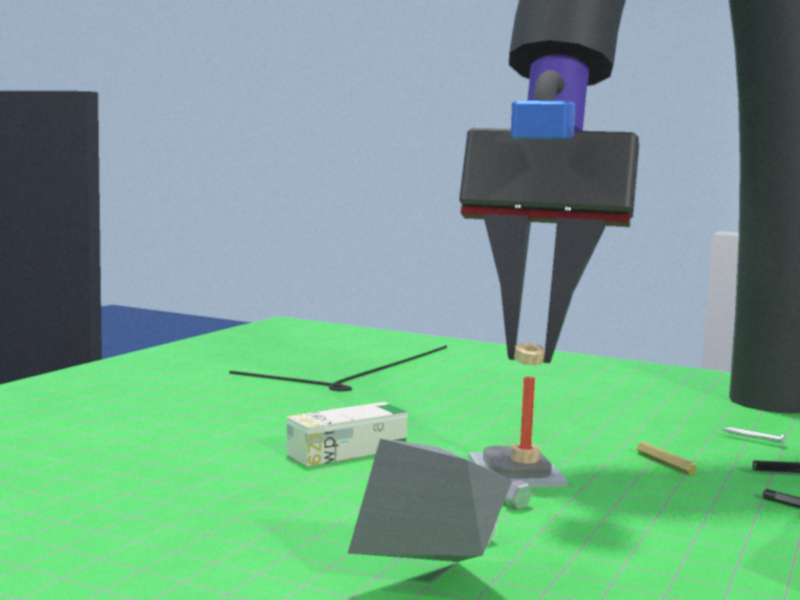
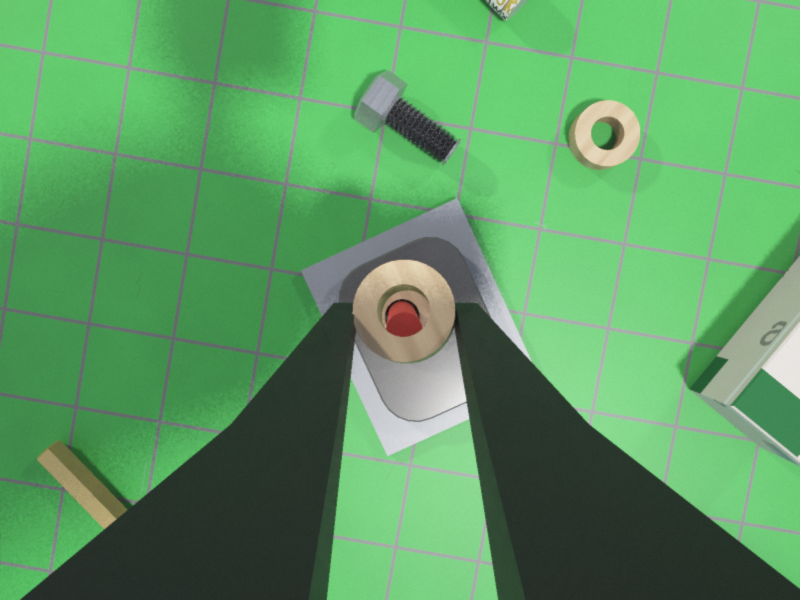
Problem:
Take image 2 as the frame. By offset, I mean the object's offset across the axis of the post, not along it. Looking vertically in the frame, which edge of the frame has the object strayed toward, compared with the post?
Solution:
The top edge
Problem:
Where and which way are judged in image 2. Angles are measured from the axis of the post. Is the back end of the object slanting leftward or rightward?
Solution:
It slants leftward.
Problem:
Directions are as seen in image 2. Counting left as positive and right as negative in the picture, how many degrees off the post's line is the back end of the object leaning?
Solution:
5°
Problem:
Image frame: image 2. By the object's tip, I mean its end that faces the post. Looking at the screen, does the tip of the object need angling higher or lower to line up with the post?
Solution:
Higher
